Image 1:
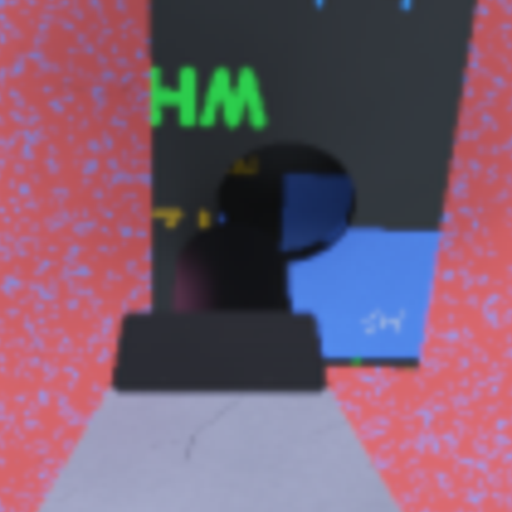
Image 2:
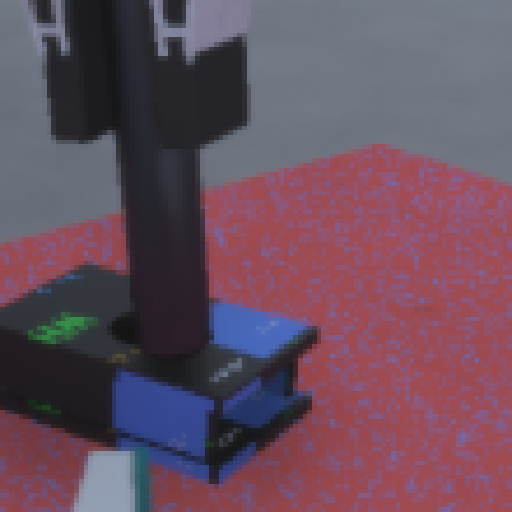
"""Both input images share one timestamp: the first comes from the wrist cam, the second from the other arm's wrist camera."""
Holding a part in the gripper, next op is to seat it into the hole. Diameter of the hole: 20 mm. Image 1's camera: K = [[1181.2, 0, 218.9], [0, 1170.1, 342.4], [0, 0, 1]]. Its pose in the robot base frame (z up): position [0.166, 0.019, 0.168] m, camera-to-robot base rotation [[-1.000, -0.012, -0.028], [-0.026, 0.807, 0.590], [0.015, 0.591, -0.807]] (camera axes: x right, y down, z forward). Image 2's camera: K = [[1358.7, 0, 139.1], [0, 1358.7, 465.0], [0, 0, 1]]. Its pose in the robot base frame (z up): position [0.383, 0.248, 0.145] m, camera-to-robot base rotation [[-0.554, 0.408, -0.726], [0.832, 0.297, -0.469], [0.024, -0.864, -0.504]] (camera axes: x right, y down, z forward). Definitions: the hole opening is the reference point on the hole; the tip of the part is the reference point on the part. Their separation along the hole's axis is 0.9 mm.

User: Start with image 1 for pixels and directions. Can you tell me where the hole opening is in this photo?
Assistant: (285, 205)

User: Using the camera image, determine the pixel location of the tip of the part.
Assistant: (231, 268)

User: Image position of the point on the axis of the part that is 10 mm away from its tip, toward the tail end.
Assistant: (232, 298)

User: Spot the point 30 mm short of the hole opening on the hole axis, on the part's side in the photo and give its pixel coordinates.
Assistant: (300, 326)

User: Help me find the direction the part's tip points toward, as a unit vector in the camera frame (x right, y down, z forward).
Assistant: [0.00, -0.48, 0.88]

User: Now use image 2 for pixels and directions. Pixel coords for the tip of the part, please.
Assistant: (175, 348)

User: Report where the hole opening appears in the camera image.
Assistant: (153, 328)

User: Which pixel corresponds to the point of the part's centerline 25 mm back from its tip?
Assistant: (165, 235)

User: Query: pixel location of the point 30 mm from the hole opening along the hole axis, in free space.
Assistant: (157, 197)

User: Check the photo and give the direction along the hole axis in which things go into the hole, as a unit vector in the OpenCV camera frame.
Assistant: [-0.02, 0.86, 0.50]

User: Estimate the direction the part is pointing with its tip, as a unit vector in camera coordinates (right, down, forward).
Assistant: [0.09, 0.89, 0.45]

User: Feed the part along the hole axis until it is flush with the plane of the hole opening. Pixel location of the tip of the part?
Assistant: (175, 352)

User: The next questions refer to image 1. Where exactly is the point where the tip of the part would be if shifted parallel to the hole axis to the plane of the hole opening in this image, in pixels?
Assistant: (231, 265)

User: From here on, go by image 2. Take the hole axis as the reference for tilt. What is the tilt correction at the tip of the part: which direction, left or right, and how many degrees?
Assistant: Left, 6.9°

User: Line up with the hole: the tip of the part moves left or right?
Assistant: Left

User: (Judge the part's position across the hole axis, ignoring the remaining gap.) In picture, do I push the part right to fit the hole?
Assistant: No

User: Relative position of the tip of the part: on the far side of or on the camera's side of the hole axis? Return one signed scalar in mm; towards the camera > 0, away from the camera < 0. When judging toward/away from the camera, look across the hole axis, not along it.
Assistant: 11.8

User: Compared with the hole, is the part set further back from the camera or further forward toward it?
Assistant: Further forward

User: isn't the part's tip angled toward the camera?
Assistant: yes

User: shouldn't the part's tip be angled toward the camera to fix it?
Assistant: no
